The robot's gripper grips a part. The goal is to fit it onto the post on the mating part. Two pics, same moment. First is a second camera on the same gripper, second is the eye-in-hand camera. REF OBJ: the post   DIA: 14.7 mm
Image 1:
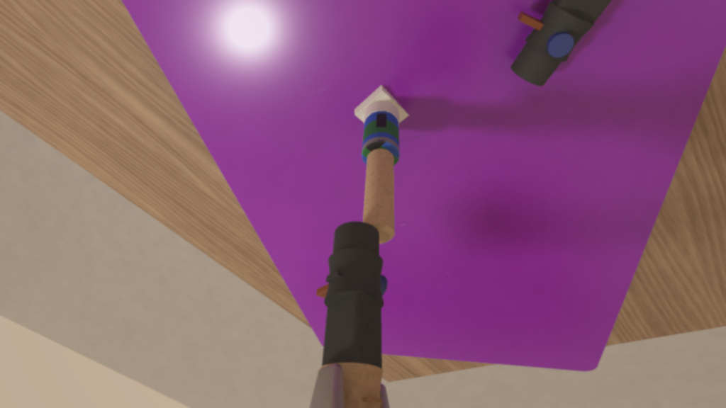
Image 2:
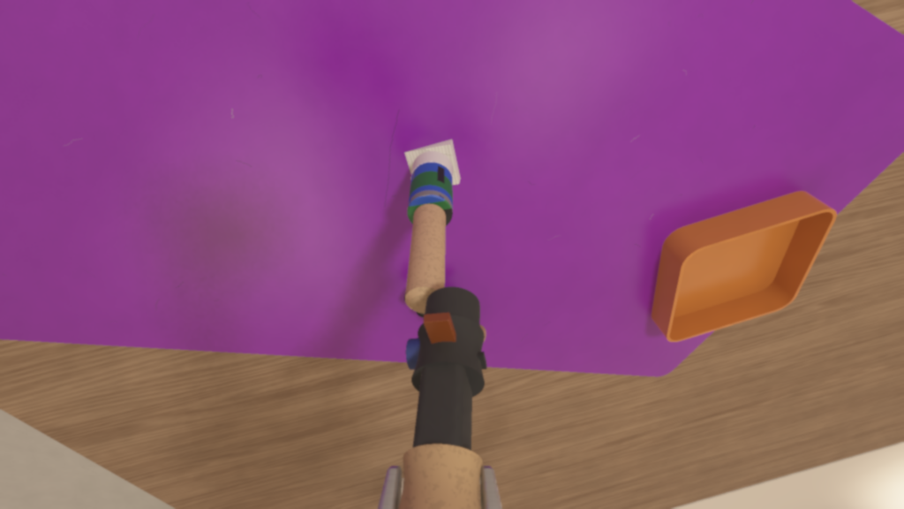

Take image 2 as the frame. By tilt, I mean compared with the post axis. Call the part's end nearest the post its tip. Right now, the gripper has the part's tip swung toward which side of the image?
Right

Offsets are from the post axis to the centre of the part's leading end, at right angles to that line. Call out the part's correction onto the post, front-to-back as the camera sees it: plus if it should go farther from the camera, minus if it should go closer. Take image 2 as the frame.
+4.3 mm

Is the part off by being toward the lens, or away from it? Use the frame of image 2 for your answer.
Toward the lens, 4.3 mm.

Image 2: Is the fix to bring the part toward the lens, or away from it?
Away from the lens, 4.3 mm.

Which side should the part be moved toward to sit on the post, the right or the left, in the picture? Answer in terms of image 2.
left

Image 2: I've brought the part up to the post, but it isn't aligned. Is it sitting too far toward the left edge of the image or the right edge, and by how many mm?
The right edge, 10.4 mm

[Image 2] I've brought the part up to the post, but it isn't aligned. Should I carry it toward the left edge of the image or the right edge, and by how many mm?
The left edge, 10.4 mm
